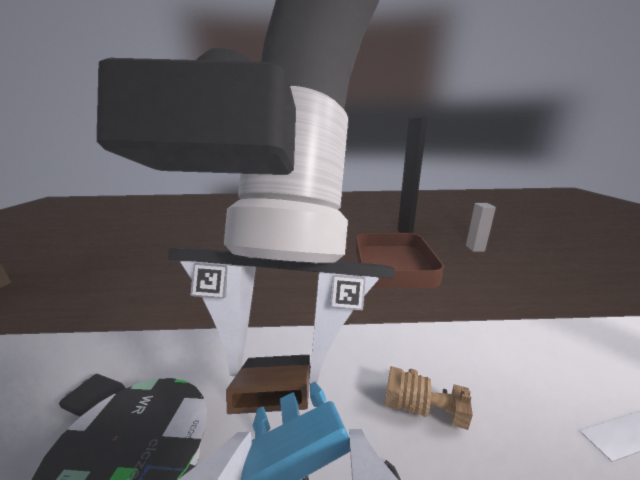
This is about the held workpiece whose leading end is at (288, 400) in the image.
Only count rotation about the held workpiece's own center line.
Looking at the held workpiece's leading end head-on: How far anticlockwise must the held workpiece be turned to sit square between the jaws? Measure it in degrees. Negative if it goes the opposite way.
18
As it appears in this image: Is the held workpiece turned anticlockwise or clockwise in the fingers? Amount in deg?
18° anticlockwise
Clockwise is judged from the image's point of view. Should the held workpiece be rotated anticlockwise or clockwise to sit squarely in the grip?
clockwise
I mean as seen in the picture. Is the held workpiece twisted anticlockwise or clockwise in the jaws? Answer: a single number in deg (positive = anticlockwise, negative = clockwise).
18
